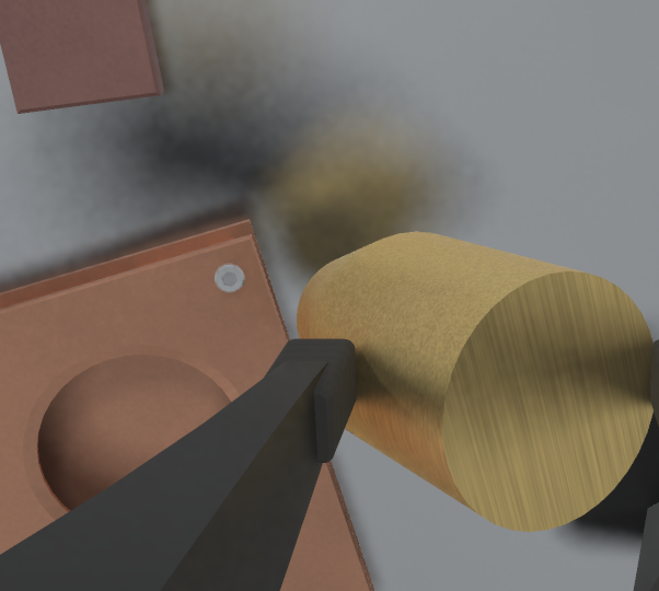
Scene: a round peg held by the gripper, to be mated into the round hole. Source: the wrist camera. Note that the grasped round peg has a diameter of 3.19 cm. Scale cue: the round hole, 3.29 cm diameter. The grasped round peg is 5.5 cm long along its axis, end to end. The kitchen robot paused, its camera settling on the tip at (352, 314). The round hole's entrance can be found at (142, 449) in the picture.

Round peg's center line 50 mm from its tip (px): (534, 393)
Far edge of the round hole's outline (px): (149, 538)
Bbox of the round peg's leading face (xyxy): [296, 255, 404, 372]
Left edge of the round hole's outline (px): (36, 459)
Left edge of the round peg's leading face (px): (296, 322)
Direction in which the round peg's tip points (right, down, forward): [-0.57, -0.18, 0.80]
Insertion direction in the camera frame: [-0.26, -0.24, 0.93]
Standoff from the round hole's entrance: 11.6 mm
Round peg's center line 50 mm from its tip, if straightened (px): (401, 427)

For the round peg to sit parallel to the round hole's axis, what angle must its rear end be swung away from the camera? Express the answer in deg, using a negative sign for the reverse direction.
2

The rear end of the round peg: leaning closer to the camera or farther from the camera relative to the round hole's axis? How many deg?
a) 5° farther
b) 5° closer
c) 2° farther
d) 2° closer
d

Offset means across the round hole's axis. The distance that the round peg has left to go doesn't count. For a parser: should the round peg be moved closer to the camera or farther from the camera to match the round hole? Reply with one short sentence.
It should be moved farther from the camera.

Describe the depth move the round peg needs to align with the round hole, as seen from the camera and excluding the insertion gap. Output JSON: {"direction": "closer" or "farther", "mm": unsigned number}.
{"direction": "farther", "mm": 24.6}

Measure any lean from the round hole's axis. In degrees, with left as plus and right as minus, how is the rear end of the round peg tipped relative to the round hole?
-20°

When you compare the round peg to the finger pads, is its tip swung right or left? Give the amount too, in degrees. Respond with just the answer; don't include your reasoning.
Left, 35°

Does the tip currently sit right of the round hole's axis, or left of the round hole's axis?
Right

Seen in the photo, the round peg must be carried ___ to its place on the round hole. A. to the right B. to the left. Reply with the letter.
B
